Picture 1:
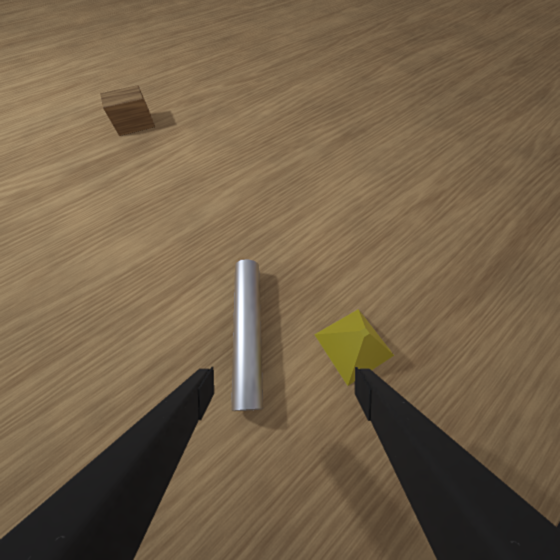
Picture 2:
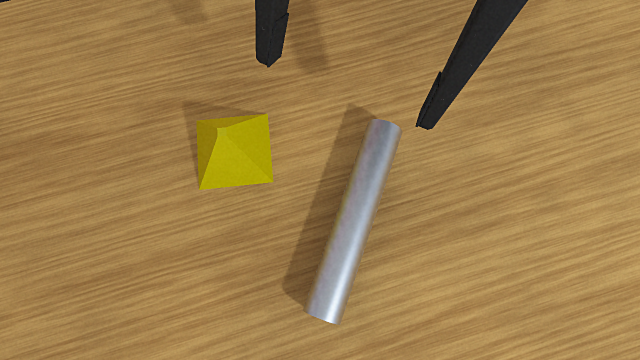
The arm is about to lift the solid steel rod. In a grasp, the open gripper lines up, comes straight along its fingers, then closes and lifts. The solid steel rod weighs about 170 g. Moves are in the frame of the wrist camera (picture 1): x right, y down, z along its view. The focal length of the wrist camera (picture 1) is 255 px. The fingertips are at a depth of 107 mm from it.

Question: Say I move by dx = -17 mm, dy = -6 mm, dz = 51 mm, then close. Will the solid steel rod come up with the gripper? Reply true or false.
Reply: true

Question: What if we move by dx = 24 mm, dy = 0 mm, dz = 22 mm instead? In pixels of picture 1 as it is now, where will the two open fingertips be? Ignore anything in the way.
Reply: (272, 362) and (388, 363)

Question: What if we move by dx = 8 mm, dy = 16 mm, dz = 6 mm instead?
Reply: (235, 410) and (368, 411)
